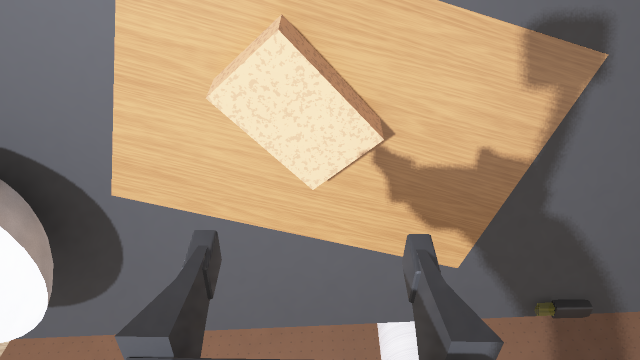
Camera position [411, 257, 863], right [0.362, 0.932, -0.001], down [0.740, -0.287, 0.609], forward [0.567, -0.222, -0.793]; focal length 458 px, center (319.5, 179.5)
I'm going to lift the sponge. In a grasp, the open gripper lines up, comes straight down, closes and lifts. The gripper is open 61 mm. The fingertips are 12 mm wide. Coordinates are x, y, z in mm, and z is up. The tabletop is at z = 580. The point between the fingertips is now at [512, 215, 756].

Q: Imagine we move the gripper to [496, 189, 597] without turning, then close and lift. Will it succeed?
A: No

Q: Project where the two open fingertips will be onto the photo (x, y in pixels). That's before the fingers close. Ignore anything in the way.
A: [214, 47] and [316, 49]

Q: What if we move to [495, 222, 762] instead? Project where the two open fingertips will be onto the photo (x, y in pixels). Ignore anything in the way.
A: [209, 217] and [415, 221]

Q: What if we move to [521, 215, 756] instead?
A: [233, 263] and [410, 266]

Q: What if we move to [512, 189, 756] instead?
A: [151, 265] and [329, 268]

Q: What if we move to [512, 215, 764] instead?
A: [215, 264] and [407, 267]
